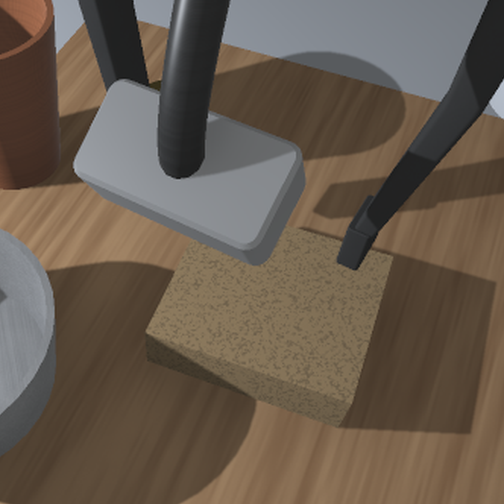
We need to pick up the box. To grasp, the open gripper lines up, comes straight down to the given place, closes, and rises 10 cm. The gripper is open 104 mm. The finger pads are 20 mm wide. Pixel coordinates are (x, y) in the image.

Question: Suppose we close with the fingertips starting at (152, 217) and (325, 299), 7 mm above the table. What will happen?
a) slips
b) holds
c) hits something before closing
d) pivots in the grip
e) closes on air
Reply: c
